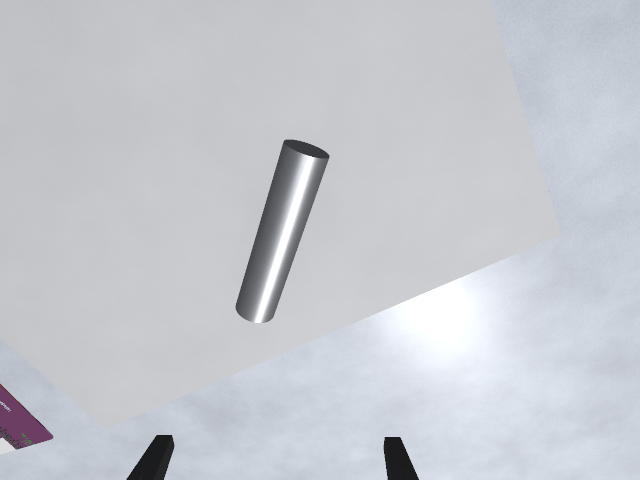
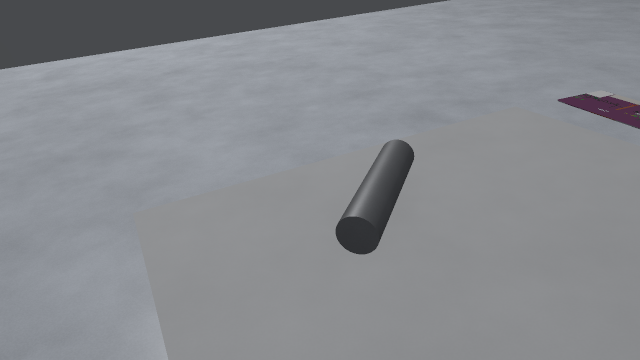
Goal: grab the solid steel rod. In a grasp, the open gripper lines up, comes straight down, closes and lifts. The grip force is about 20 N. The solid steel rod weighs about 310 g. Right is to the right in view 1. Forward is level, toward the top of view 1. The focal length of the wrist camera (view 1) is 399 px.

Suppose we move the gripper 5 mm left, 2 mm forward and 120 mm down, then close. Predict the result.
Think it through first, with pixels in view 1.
Open fingertips: [238, 234] and [342, 235]
Their height above the table: 9 mm
Way in: clear.
The fingers overlap it by 14 mm from their tips.
Width at the pads: 24 mm
Once gripped, the pads press on it about 15° from head-on.
Weight: about 310 g
Center of mass: [278, 237], 0 mm horizontally from the middle of where it's gripped
The pads can hold that.
Answer: It's held firmly, and lifts cleanly.
